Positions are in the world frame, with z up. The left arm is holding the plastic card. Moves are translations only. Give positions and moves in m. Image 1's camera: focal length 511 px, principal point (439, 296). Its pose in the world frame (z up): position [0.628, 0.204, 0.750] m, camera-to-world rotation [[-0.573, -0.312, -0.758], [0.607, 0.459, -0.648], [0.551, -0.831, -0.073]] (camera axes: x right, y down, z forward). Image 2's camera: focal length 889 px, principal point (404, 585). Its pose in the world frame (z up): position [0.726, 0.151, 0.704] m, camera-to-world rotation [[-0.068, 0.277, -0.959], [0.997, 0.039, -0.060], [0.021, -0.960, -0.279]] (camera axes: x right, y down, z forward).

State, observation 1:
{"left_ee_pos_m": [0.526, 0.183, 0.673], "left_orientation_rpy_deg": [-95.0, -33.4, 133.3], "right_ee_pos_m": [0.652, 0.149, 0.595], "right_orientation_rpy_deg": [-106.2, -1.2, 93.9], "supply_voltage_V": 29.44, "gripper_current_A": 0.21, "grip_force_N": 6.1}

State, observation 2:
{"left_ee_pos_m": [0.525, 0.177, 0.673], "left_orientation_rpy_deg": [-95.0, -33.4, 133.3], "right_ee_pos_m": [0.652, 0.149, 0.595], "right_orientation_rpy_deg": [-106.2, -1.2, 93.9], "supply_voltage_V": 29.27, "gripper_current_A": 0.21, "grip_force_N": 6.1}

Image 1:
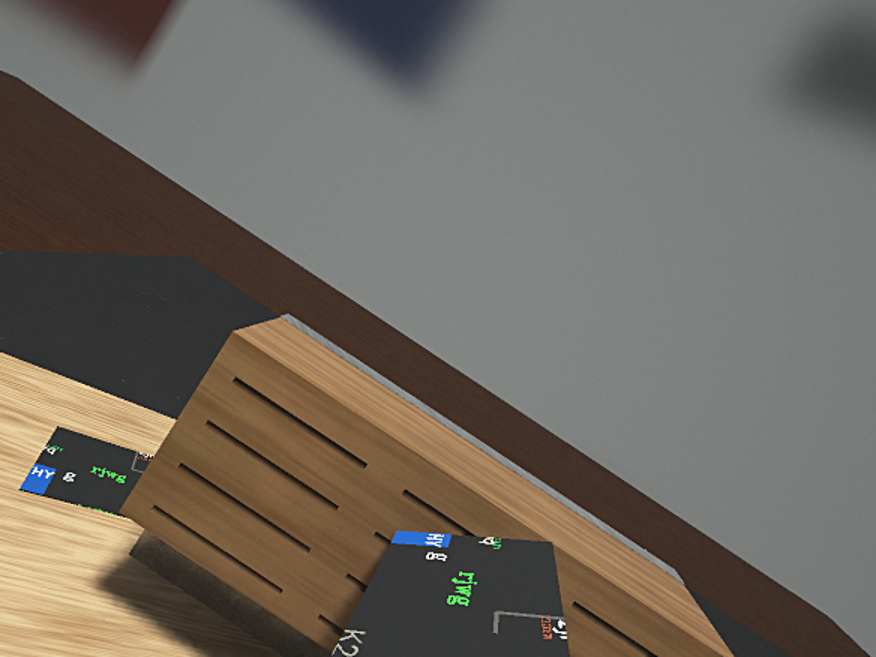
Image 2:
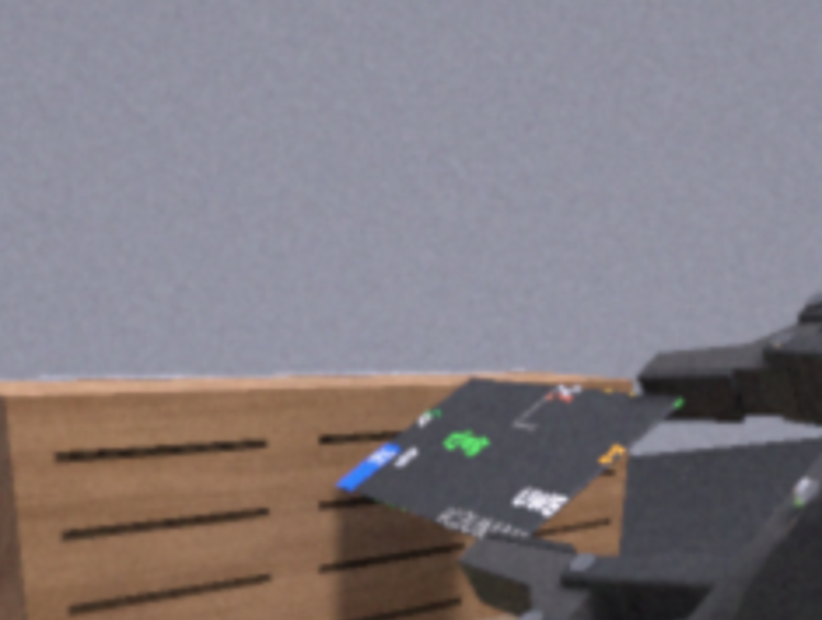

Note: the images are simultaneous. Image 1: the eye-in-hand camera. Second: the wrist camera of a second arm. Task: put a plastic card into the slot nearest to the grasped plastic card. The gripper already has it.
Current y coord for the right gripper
0.149

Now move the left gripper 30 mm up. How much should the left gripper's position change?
[0.000, 0.000, 0.030]
